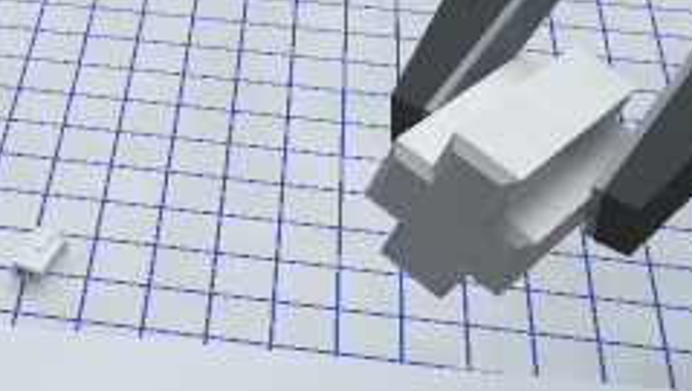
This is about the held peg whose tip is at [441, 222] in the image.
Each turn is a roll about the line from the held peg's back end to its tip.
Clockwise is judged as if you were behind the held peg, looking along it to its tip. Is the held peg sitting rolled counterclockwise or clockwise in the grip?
Counterclockwise
